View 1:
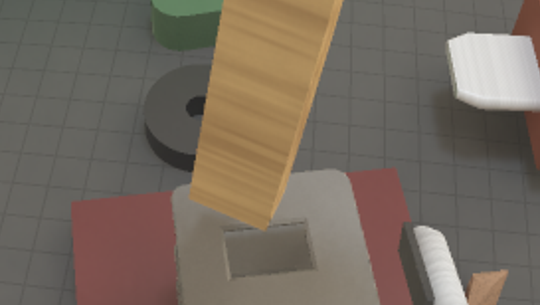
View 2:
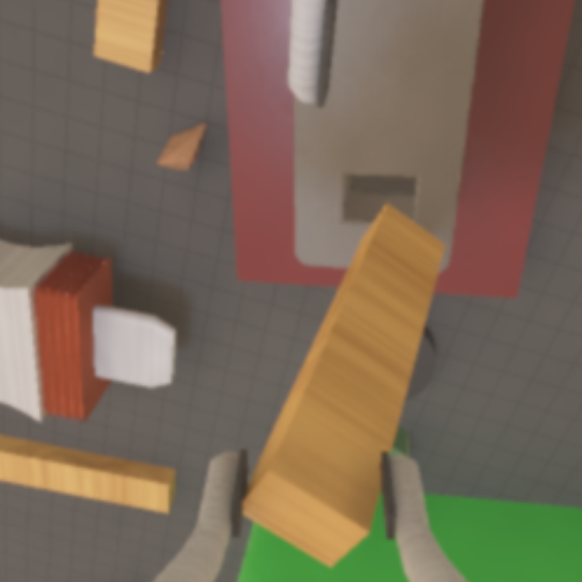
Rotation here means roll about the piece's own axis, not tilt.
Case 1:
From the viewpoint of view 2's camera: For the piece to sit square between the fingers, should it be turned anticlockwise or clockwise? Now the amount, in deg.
Anticlockwise, 30 deg
